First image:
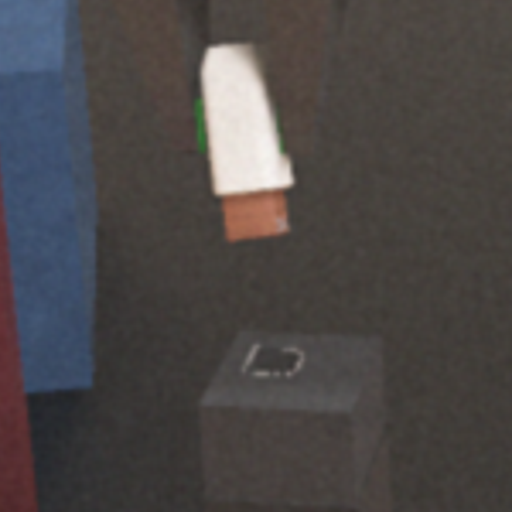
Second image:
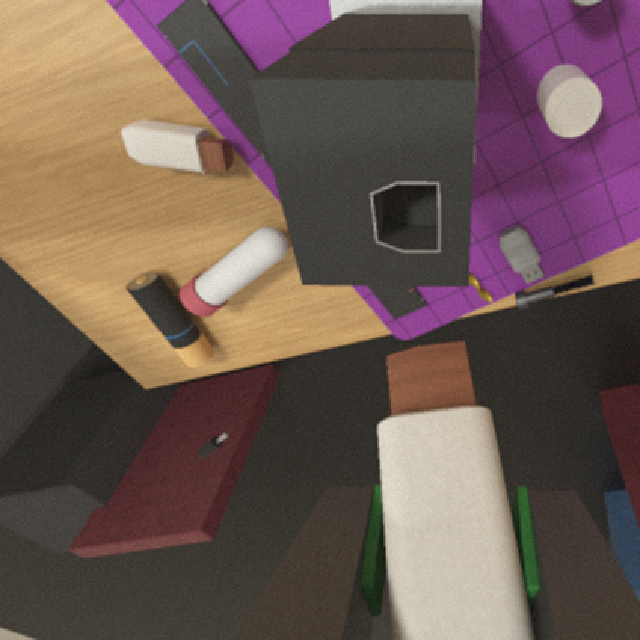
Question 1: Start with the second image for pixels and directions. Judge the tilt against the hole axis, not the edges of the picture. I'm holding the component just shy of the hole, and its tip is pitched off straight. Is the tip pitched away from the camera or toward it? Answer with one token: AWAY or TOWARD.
TOWARD
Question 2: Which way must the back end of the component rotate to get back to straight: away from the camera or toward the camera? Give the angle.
Toward the camera, 18.8°
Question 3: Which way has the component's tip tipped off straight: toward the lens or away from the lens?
Toward the lens, by 18.8°.
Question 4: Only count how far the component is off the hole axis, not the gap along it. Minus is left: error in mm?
7 mm
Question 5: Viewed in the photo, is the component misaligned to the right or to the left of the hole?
Right
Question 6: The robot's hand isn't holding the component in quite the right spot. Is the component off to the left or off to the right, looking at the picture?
It's off to the right.
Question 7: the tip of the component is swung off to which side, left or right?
left
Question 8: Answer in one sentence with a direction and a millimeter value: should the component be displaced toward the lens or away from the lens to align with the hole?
It should be displaced 12 mm toward the lens.
